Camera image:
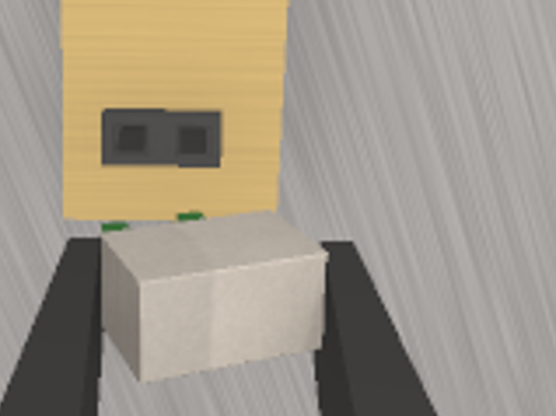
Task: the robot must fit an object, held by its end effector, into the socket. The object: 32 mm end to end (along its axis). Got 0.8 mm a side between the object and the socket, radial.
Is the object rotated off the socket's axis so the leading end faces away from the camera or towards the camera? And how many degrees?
5.7° away

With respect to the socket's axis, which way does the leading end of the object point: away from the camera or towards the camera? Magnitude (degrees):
5.7° away

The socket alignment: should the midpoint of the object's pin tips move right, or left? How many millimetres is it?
1.0 mm right

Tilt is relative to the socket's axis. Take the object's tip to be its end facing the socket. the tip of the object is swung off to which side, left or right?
left

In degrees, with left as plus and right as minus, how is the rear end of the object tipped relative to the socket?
-20.4°

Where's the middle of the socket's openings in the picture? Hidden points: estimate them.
(161, 141)

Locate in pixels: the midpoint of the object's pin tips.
(151, 228)

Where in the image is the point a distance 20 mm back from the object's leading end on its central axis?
(200, 279)

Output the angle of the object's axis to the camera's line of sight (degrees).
28.1

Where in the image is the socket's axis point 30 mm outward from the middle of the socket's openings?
(158, 207)

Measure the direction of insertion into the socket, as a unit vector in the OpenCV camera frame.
[-0.01, -0.27, 0.96]

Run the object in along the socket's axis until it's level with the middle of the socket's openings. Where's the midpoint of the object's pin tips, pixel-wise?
(157, 137)
